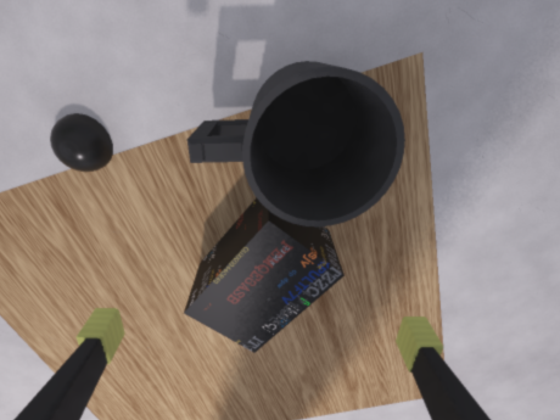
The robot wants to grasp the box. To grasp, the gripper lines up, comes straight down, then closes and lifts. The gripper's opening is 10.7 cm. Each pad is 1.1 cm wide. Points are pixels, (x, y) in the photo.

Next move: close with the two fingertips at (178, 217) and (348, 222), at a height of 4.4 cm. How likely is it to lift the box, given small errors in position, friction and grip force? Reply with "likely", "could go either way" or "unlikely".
unlikely
